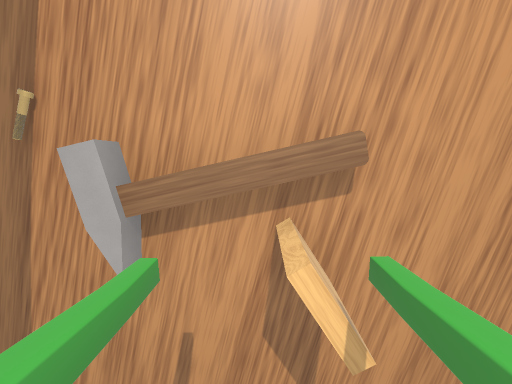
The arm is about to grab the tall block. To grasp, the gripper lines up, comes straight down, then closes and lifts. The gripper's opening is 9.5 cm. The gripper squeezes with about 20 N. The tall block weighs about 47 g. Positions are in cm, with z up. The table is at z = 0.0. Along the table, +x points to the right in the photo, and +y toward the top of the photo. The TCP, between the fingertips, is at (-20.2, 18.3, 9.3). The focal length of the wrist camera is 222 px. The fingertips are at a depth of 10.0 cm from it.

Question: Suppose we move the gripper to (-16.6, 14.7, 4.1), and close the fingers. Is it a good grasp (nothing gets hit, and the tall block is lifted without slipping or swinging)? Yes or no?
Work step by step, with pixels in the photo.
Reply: Open fingertips: (245, 280) and (381, 280)
Their height above the table: 4.1 cm
Way in: clear.
The fingers overlap it by 4.2 cm from their tips.
Width at the pads: 2.1 cm
Once gripped, the pads press on it head-on.
Weight: about 47 g
Center of mass: (313, 278), 0.2 cm horizontally from the middle of where it's gripped
The pads can hold that.
Answer: Yes
